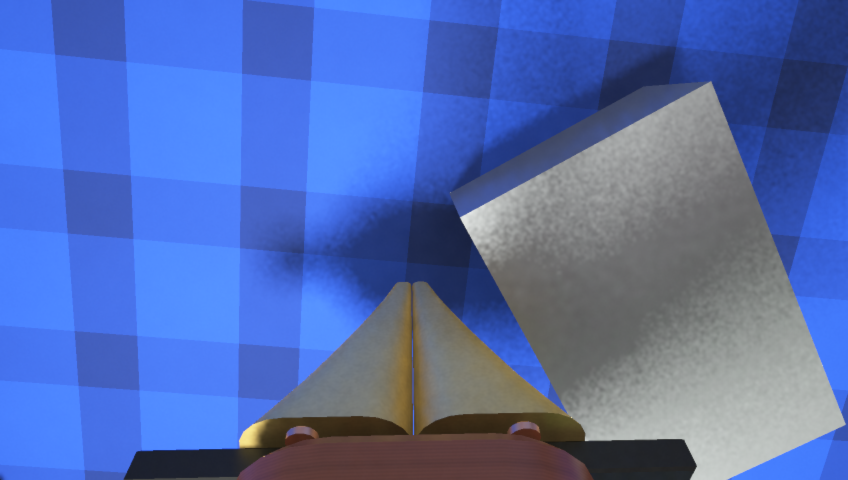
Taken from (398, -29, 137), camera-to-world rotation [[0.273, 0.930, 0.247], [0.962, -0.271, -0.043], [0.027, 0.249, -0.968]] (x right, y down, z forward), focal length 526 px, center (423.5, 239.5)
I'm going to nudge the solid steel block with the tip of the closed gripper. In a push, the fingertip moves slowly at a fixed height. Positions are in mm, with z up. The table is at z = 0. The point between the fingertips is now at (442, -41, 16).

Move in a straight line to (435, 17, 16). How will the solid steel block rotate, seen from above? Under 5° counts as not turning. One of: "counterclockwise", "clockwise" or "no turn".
clockwise

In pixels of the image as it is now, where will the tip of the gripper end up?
(637, 206)

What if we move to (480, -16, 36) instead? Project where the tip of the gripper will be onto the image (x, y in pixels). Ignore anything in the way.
(566, 455)

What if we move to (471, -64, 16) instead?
(359, 423)
